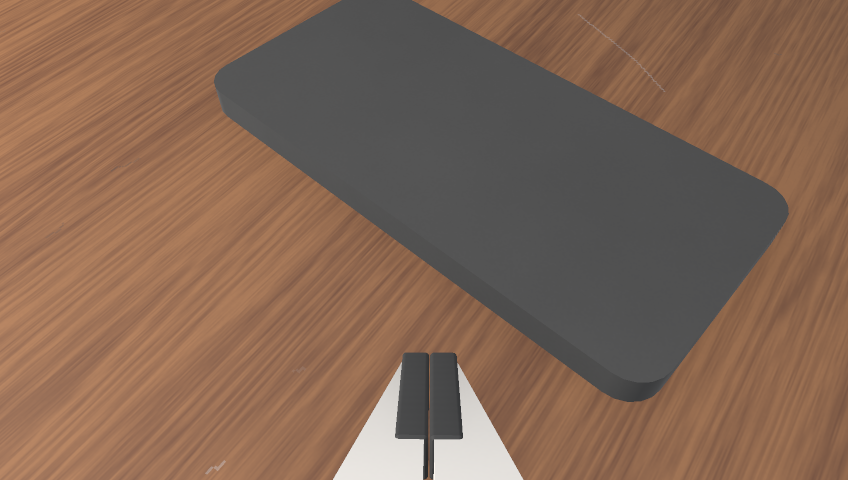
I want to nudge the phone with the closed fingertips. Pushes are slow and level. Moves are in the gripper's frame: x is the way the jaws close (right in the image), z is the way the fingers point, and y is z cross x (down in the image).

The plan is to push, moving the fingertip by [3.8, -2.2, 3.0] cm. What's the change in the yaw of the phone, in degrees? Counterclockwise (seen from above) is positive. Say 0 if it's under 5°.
19

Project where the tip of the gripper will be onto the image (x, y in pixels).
[583, 237]

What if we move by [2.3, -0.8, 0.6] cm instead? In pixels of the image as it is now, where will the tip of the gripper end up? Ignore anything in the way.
[532, 326]

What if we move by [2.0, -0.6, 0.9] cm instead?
[518, 326]
